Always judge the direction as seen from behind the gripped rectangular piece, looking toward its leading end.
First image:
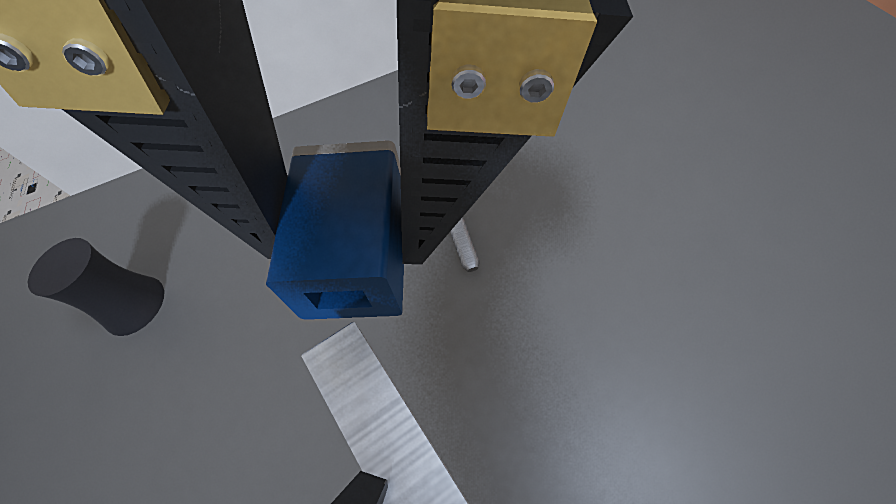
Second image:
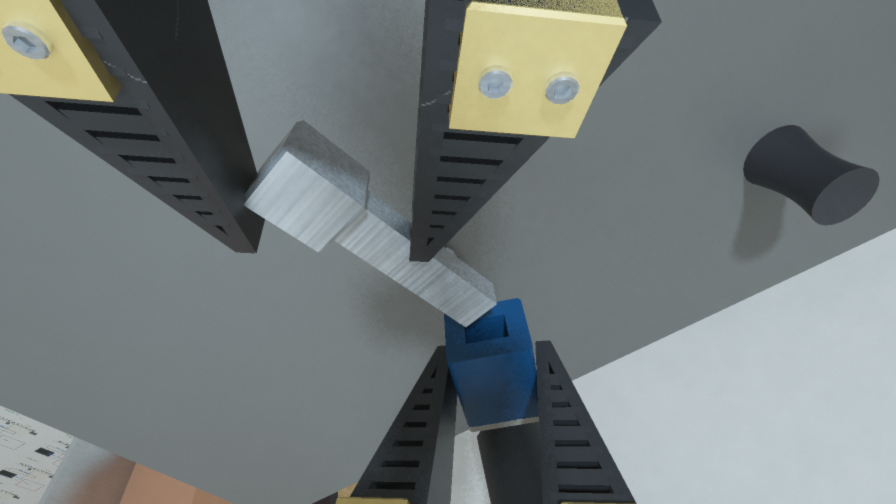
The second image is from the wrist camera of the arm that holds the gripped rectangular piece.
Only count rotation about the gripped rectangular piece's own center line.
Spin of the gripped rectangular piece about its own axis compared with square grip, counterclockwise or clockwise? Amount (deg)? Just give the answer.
1 degree counterclockwise
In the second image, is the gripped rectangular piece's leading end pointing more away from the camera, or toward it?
Away
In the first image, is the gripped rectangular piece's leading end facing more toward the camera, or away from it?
Away
